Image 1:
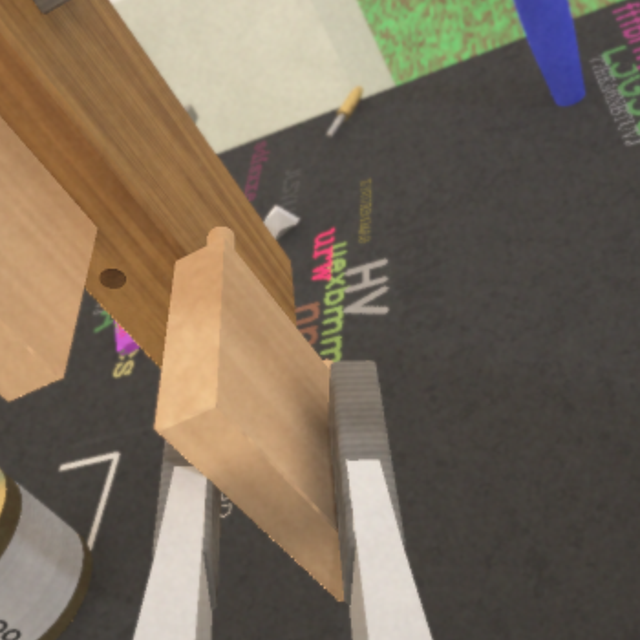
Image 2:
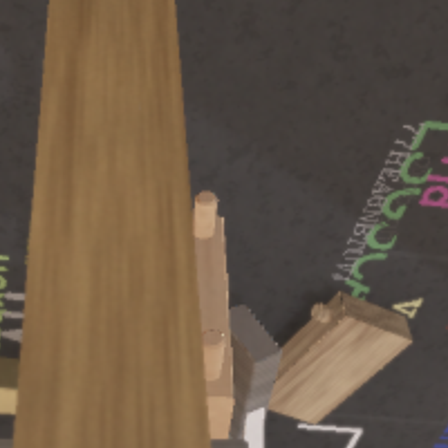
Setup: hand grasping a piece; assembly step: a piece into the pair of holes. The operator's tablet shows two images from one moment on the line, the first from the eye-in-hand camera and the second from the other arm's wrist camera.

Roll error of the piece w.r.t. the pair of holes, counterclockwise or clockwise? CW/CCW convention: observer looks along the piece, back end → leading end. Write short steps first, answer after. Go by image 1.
Across its leading end, its midline runs from (267, 309) to (287, 300)
Matched to the pair of holes, that would run from (266, 309) to (287, 300)
So it's rolled about 2° counterclockwise
So: counterclockwise

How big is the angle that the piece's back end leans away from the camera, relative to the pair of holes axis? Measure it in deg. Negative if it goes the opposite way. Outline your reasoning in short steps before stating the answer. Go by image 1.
Leading end at (277, 305)
30 mm back along its center line: (281, 421)
If it were straight, that would be at (285, 422)
The difference has a component of 1.5 px towards the camera
At about 3.82 px/mm, that's 1.5 / 3.82 = 0.4 mm
Its back end leans asin(0.4 / 30) = 1° that way, so its leading end points away from the camera
So: -1

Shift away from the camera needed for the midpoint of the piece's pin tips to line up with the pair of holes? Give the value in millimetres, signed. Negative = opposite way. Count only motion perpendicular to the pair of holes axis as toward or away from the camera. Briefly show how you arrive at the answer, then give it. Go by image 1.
Image 1: leading end at (277, 305), pair of holes at (171, 343)
Image 2: leading end at (209, 262), pair of holes at (91, 264)
Let g be the gap along the axis, d the offset away from image 1's camera, and s the offset to the right in image 1
s ≈ 21.7 mm
In image 1 it looks -9.1 mm out along the axis: 0.71 g + 0.7 d - 0.06 s = -9.1
In image 2 it looks 0.0 mm out along the axis: 0.7 g - 0.63 d - 0.35 s = 0.0
Solving: g = 0.4 mm, d = -11.6 mm
So: +11.6

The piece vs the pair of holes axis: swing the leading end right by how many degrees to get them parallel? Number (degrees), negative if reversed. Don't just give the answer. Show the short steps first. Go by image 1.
Leading end at (277, 305)
30 mm back along its center line: (281, 421)
If it were straight, that would be at (285, 422)
The difference has a component of 3.6 px left
At about 5.8 px/mm, that's 3.6 / 5.8 = 0.6 mm
Its back end leans asin(0.6 / 30) = 1° that way, so its leading end points right
So: -1

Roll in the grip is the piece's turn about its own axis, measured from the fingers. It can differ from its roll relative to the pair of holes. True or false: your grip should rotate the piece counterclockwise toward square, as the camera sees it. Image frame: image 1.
False

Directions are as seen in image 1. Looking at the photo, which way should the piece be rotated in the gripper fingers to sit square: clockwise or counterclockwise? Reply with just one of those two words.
clockwise
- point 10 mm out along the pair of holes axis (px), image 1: (167, 379)
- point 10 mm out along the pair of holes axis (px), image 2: (91, 297)
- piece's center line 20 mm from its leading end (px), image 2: (201, 326)
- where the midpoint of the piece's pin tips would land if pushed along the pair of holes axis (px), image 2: (209, 259)
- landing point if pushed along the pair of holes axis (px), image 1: (277, 302)

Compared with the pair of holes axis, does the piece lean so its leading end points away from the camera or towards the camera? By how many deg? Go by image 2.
away, 1°

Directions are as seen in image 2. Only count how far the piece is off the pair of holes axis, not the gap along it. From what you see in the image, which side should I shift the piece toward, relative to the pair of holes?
The left
